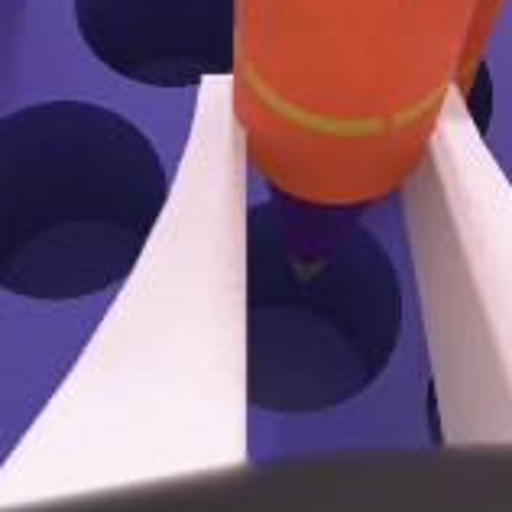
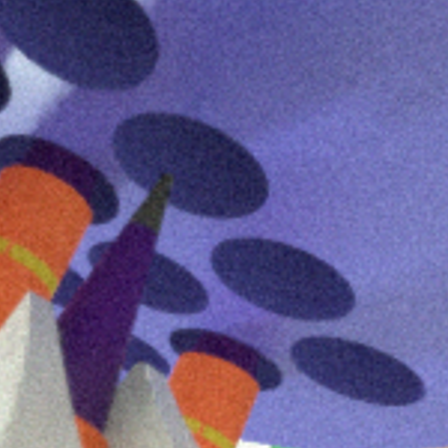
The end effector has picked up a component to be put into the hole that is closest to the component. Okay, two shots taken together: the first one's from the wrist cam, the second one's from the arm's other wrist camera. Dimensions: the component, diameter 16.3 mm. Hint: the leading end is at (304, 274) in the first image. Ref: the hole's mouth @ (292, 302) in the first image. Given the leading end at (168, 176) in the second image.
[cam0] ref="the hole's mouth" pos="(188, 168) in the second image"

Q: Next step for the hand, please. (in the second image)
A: It's lined up and straight, so guide it straight in.
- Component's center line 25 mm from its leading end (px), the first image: (321, 179)
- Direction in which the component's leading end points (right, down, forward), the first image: [-0.03, 0.48, 0.87]
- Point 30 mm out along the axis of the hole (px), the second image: (99, 353)
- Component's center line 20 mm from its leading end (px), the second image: (111, 294)
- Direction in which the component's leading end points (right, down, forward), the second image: [0.43, -0.83, 0.35]
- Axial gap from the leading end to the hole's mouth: 1 mm
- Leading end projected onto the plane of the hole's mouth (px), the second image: (171, 170)
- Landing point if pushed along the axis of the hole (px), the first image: (304, 278)
